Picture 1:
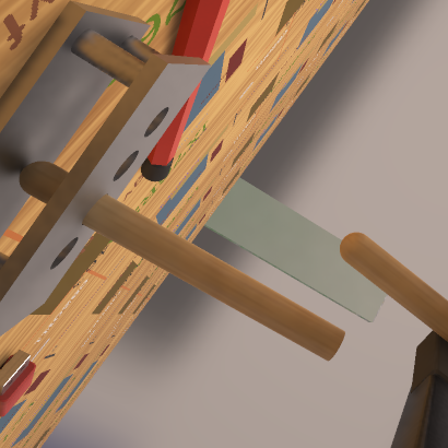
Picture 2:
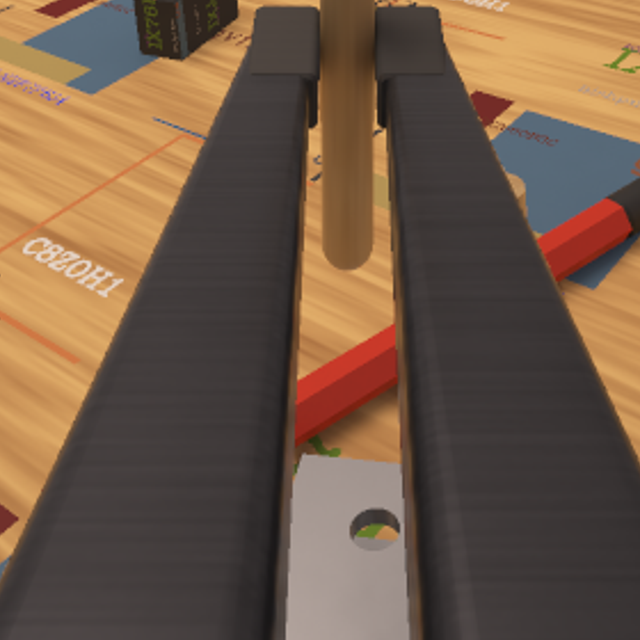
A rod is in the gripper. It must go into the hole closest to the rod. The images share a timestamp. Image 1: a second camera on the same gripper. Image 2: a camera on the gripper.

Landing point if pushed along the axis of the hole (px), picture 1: [155, 122]
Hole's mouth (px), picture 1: [156, 122]
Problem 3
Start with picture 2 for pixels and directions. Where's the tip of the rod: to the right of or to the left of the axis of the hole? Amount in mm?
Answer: Left, 0.1 mm
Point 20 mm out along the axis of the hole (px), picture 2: [362, 408]
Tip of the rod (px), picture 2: [347, 263]
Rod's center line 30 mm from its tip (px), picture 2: [347, 64]
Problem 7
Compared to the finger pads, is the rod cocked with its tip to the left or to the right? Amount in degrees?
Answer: 0.0 deg
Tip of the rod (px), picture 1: [343, 238]
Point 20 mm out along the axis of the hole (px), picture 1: [247, 178]
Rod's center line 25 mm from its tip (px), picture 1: [434, 310]
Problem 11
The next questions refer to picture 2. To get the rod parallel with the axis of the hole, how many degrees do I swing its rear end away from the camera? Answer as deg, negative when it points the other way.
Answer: 4.9
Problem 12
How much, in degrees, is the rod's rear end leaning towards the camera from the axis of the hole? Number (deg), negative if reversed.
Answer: 4.9
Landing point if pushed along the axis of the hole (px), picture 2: [374, 533]
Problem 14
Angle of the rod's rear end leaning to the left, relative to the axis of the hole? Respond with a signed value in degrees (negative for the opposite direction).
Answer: -4.7
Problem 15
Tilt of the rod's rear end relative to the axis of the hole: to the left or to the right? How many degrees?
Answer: Right, 4.7 deg
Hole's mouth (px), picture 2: [374, 529]
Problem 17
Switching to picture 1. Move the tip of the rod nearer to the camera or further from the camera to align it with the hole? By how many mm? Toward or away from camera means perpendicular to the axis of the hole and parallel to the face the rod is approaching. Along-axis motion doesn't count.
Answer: Further, 0.6 mm
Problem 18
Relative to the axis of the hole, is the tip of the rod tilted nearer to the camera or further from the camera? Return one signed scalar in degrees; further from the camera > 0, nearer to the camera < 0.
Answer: 1.9
